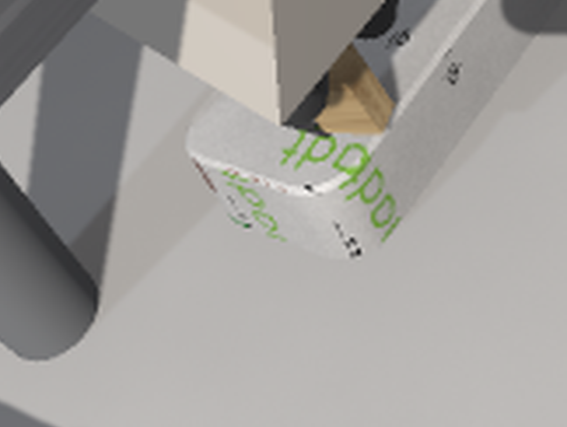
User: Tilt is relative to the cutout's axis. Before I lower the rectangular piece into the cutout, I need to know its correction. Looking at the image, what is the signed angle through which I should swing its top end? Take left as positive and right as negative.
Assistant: -9°
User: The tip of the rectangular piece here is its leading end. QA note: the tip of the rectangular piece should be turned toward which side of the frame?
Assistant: Left
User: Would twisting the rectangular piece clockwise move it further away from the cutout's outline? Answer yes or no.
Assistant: No
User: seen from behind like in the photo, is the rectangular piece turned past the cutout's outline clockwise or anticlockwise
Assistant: anticlockwise
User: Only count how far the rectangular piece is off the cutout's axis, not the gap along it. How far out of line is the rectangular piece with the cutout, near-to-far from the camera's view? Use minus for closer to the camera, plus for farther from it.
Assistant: -8.4 mm
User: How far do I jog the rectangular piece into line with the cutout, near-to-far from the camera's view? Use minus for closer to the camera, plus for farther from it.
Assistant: +8.4 mm
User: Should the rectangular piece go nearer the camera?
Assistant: No
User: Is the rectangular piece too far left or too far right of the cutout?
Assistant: right
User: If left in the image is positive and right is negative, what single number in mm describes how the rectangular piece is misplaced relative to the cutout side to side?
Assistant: -5.8 mm
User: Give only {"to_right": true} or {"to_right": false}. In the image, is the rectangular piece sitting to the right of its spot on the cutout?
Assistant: {"to_right": true}
